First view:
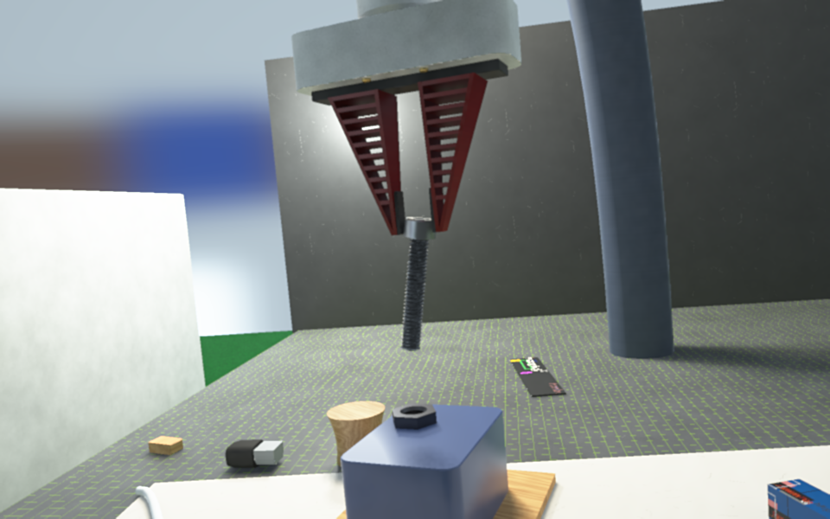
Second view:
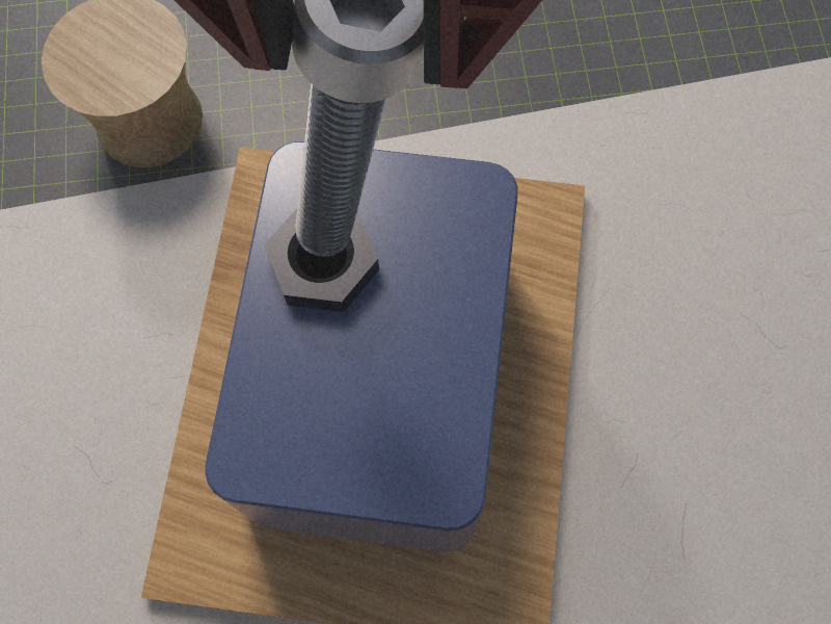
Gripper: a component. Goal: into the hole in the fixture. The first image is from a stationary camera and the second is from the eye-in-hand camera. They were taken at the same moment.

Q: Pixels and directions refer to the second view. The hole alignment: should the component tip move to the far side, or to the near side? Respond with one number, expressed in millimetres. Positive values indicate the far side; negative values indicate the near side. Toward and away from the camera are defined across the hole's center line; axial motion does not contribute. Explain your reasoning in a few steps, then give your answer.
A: The second view: tip at [323, 231], hole at [320, 251]
The first view: tip at [410, 348], hole at [413, 410]
Let g be the gap along the axis, d the offset away from the second view's camera, and s the offset to the right in the second view
s ≈ 1.7 mm
In the second view it looks 3.9 mm out along the axis: 0.41 g + 0.91 d - 0.01 s = 3.9
In the first view it looks 36.0 mm out along the axis: 0.95 g + 0.3 d - 0.01 s = 36.0
Solving: g = 42.6 mm, d = -14.9 mm
So: 14.9

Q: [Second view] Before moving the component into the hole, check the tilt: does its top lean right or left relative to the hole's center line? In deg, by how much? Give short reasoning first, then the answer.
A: Tip at [323, 231]
50 mm back along its center line: [345, 108]
If it were straight, that would be at [290, 100]
The difference has a component of 51.5 px right
At about 6.22 px/mm, that's 51.5 / 6.22 = 8.3 mm
Its top leans asin(8.3 / 50) = 10° that way, so its tip points left
So: 10° right

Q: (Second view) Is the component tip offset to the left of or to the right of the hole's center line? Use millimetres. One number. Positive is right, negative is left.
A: 1.7

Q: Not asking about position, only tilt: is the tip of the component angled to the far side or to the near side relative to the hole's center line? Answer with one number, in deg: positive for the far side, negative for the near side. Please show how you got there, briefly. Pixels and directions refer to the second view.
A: Tip at [323, 231]
50 mm back along its center line: [345, 108]
If it were straight, that would be at [290, 100]
The difference has a component of 17.6 px to the near side
At about 5.38 px/mm, that's 17.6 / 5.38 = 3.3 mm
Its top leans asin(3.3 / 50) = 4° that way, so its tip points to the far side
So: 4
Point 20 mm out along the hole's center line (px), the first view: [410, 379]
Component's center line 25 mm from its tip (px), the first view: [413, 307]
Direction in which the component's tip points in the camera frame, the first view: [-0.08, 0.99, 0.15]
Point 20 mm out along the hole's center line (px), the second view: [311, 218]
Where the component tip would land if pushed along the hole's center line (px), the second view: [340, 302]
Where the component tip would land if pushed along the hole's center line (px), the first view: [416, 417]

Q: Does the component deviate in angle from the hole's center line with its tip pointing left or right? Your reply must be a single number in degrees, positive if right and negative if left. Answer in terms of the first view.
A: -9

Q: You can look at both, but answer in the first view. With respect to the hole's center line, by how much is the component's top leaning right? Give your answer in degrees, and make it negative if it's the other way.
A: 9
